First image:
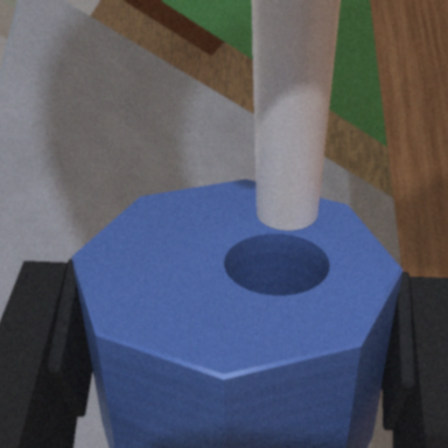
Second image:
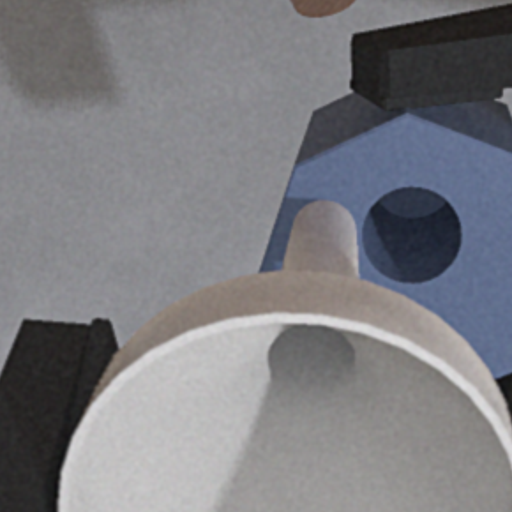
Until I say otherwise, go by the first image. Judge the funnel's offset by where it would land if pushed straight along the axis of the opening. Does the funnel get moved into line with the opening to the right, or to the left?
left
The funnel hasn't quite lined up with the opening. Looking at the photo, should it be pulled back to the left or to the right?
It should be pulled back to the left.
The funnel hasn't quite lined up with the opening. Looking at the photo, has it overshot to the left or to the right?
It has overshot to the right.
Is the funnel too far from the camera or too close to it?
Too far from the camera, by 14 mm.
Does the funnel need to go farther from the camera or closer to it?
Closer to the camera, by 14 mm.
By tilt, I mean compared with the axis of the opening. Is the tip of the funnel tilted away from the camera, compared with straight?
Yes
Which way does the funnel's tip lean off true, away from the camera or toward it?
Away
